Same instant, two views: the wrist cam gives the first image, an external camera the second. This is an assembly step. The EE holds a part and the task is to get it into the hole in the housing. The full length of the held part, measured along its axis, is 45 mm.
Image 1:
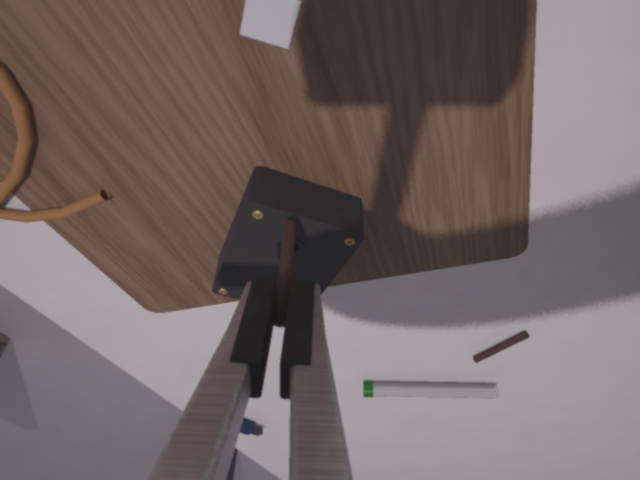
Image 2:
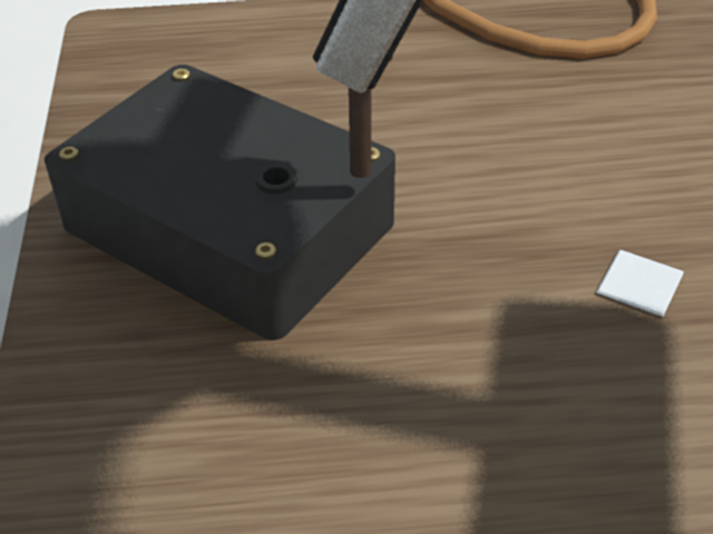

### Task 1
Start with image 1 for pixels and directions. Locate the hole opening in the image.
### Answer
(292, 247)
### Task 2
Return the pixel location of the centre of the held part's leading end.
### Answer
(289, 224)
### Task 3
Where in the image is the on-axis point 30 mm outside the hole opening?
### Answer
(288, 305)
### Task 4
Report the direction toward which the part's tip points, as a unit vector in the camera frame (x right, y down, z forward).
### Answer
[0.03, -0.77, 0.64]
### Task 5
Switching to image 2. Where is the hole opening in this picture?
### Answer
(276, 175)
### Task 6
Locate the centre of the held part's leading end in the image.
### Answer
(360, 171)
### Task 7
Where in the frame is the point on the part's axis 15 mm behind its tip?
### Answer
(360, 119)
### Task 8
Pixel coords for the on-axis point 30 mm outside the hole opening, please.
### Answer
(266, 69)
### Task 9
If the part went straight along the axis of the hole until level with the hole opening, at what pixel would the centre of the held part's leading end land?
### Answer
(360, 187)
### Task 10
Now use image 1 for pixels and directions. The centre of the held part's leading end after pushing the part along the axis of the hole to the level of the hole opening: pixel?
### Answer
(290, 215)
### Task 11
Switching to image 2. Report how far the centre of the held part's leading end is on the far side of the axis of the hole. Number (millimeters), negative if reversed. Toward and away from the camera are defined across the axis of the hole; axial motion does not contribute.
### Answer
-5.7
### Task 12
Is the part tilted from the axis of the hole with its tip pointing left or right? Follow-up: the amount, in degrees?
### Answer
0°
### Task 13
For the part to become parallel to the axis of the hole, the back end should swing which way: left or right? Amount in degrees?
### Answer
0°
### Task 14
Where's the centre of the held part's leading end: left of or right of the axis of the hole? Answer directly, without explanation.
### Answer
Right
